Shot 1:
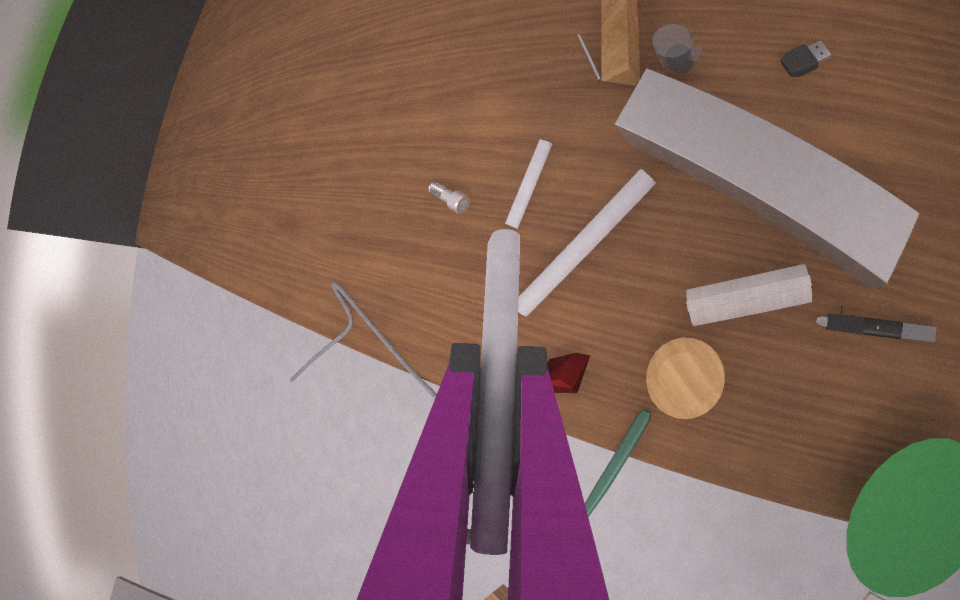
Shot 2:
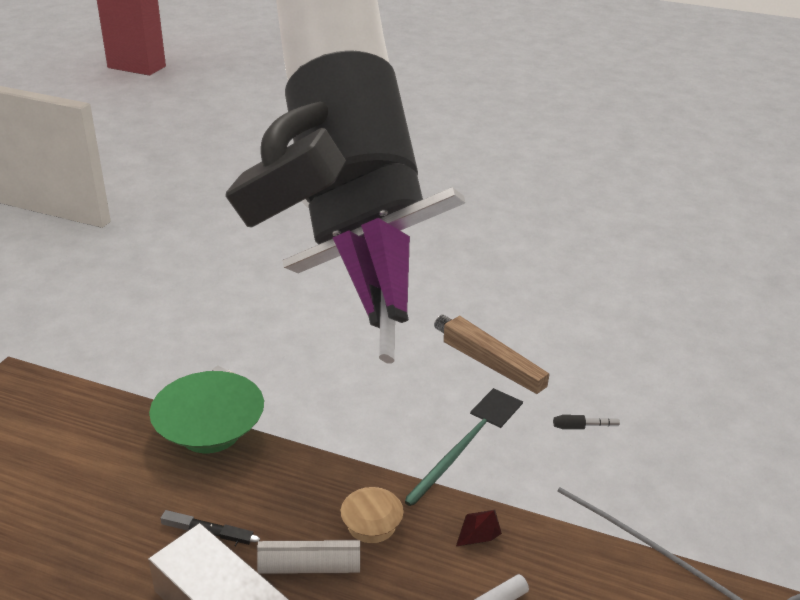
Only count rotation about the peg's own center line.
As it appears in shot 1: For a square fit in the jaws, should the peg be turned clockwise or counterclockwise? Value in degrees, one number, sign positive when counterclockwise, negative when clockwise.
+14
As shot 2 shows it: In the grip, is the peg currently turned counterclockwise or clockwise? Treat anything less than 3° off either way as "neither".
Counterclockwise
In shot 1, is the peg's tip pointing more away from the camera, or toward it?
Away
